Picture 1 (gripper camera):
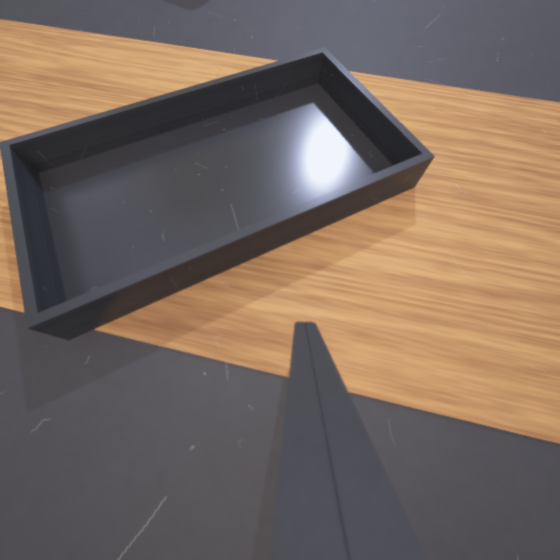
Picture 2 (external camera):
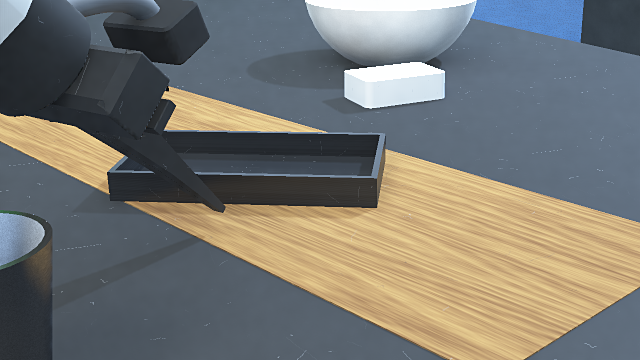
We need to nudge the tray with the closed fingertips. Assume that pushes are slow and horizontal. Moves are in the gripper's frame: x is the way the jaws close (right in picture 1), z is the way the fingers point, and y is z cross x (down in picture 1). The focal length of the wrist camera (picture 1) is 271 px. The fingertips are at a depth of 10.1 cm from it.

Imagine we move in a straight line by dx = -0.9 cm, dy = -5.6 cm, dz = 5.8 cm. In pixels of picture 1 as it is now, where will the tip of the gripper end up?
(282, 164)

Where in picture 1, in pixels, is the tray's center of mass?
(222, 173)

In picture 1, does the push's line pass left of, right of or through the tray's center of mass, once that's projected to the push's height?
Right of it

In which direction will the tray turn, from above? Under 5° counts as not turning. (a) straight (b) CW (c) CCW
c
